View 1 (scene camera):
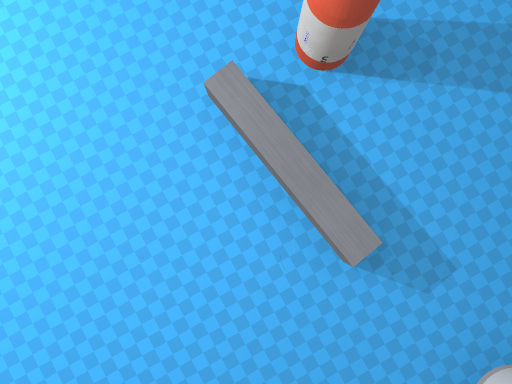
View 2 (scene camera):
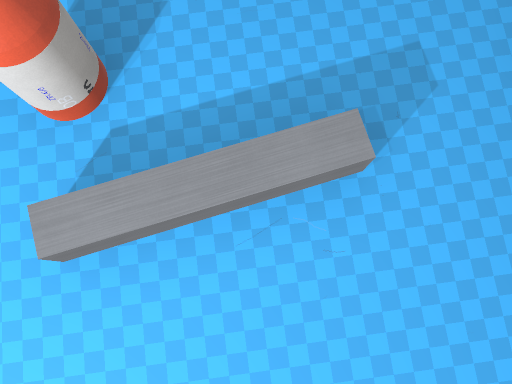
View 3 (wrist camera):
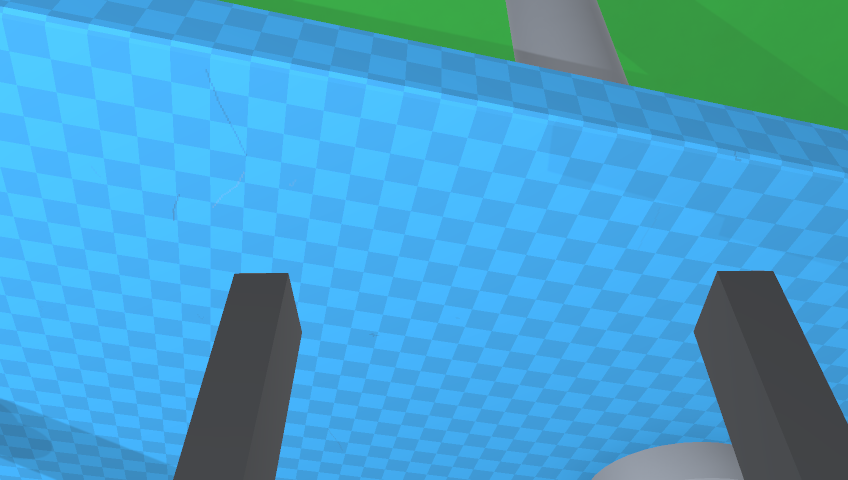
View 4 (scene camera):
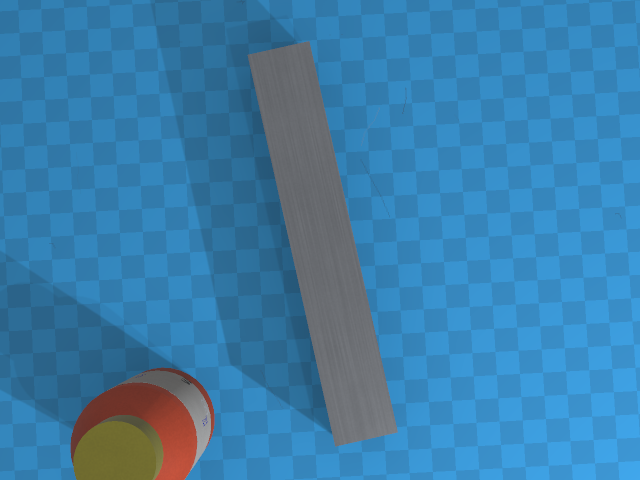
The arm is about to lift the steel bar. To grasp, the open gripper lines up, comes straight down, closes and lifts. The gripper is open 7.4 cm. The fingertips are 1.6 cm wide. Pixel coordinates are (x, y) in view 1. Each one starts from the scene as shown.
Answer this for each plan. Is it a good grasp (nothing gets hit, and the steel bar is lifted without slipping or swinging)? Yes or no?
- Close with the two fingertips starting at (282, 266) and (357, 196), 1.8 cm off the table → No
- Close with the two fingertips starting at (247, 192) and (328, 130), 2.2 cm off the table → Yes
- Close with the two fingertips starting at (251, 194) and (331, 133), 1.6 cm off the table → Yes
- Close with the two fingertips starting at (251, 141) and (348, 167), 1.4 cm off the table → No
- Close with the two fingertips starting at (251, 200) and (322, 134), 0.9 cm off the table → Yes
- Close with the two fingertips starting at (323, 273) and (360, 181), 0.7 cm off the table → No
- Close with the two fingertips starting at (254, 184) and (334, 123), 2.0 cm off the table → Yes
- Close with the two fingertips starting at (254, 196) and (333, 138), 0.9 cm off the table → Yes
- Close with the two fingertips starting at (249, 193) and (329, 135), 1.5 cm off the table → Yes
